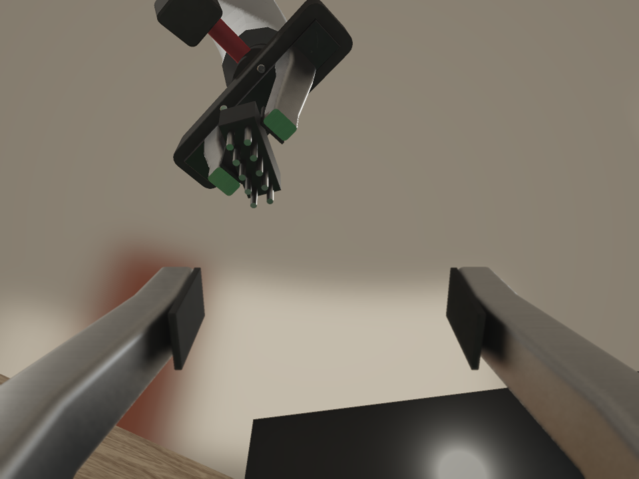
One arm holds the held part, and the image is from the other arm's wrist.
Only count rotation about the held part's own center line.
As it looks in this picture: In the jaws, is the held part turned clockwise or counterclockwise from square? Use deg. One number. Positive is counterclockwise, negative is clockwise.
-30
